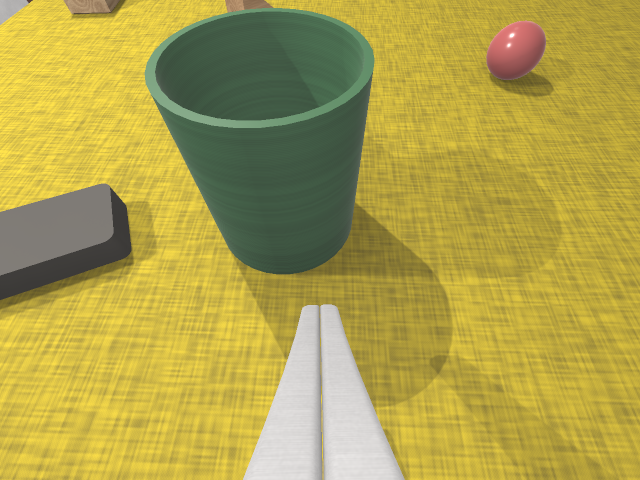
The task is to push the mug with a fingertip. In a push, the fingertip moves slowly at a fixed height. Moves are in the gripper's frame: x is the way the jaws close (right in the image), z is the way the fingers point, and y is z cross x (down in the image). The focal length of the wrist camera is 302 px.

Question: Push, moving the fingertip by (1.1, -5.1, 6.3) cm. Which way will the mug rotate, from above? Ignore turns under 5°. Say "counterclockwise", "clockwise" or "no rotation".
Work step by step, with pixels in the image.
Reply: The push goes from (319, 309) to (339, 150).
In the image, it goes mostly up.
The center of mass is at (273, 161). Projected to the push's height, it's at (271, 147).
The push's line passes right of the center of mass.
Pushing up, right of the center of mass, turns it counterclockwise.
Answer: counterclockwise
